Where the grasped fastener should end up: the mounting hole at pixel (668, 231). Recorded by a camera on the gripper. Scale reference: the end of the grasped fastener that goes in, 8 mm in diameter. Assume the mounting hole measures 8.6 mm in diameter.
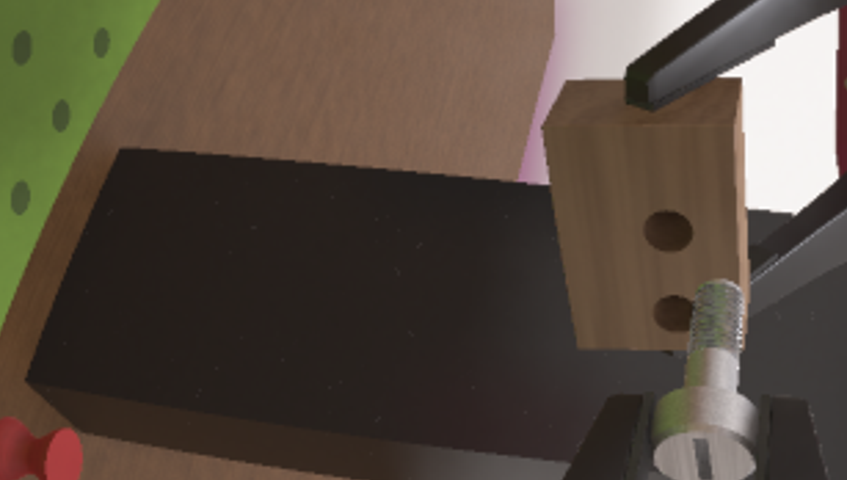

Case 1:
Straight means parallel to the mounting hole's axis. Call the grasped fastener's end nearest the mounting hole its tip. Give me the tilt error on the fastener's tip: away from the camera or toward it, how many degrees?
Toward the camera, 9°

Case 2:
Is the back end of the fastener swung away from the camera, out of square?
Yes

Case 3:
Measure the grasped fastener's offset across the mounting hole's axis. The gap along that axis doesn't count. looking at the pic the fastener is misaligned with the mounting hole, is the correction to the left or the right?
to the left

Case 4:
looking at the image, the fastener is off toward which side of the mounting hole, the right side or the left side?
the right side

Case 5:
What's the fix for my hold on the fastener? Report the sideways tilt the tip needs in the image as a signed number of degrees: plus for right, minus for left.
2°
